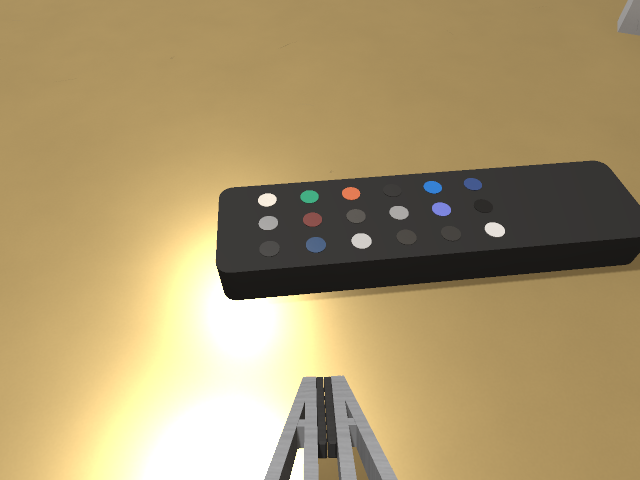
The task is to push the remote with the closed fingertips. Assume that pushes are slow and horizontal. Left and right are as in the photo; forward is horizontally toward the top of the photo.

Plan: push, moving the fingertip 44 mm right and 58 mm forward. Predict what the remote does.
It slides along with almost no turn.
